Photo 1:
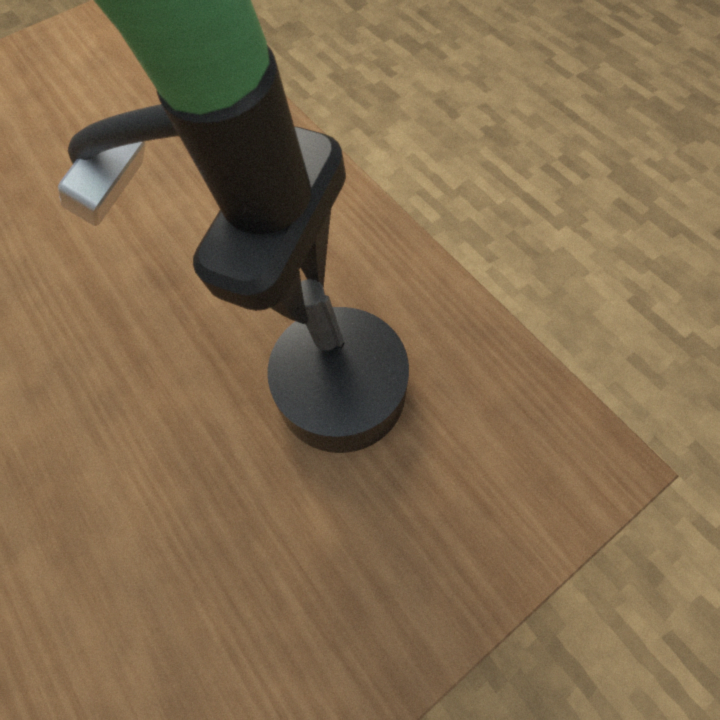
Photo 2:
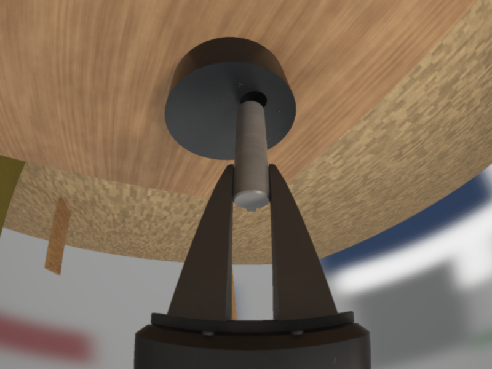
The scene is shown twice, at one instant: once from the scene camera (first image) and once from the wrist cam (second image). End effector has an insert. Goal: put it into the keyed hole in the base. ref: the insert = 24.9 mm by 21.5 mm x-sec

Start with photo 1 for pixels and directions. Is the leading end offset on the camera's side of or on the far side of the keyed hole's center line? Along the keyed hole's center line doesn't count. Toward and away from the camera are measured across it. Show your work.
Photo 1: leading end at (326, 338), keyed hole at (327, 339)
Photo 2: leading end at (250, 111), keyed hole at (253, 101)
Let g be the gap along the axis, d the offset away from photo 1's camera, and s the offset to the right in photo 1
s ≈ -0.7 mm
In photo 1 it looks 0.9 mm out along the axis: 0.47 g + 0.88 d = 0.9
In photo 2 it looks 7.0 mm out along the axis: 0.63 g - 0.33 d + 0.7 s = 7.0
Solving: g = 9.7 mm, d = -4.2 mm
=> Camera's side
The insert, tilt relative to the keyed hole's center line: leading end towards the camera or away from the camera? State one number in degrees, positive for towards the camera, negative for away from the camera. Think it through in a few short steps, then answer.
Leading end at (326, 338)
50 mm back along its center line: (316, 311)
If it were straight, that would be at (321, 307)
The difference has a component of 3.4 px towards the camera
At about 1.18 px/mm, that's 3.4 / 1.18 = 2.9 mm
Its back end leans asin(2.9 / 50) = 3° that way, so its leading end points away from the camera
=> -3
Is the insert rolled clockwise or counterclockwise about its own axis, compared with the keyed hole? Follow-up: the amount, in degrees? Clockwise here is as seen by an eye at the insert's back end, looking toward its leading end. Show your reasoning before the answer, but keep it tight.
Across its leading end, its midline runs from (314, 334) to (339, 343)
Matched to the keyed hole, that would run from (314, 334) to (339, 343)
So it's rolled about 0°
=> 0°
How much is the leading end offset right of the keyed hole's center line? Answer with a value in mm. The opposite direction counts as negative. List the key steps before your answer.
Leading end at (326, 338), keyed hole at (327, 339)
Gap along the axis ≈ 9.7 mm
Pushed straight in, it lands at (327, 344)
Its miss has a component of 0.8 px left
Scale that way ≈ 1.2 px/mm
Offset = 0.8 / 1.2 = 0.7 mm
=> -0.7
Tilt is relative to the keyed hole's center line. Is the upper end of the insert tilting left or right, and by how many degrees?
Left, 5 degrees
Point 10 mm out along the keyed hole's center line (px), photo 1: (326, 334)
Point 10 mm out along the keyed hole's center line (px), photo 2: (255, 109)
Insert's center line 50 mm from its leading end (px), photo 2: (251, 160)
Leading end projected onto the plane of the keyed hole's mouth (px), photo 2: (249, 103)
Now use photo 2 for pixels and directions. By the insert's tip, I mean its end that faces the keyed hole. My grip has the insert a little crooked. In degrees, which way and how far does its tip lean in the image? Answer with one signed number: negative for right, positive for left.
-5°
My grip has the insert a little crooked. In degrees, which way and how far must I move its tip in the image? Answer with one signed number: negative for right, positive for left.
5°
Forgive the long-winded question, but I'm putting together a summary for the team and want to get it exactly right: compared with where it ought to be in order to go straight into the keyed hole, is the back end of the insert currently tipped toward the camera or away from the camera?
Toward
